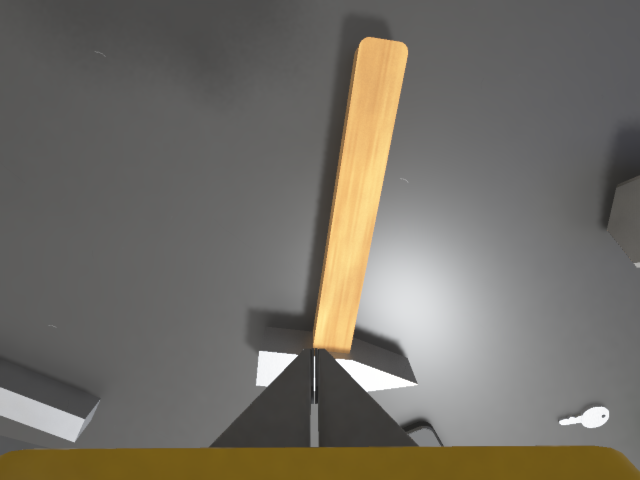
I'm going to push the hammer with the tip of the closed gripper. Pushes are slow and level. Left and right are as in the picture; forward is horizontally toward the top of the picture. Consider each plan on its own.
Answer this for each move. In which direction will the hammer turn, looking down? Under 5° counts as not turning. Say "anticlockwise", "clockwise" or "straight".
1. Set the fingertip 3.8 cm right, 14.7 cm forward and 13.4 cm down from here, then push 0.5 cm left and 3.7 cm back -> straight
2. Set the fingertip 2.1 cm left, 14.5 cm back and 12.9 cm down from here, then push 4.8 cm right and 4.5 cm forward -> anticlockwise
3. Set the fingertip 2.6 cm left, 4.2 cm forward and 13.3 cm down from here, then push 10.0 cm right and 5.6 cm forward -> clockwise
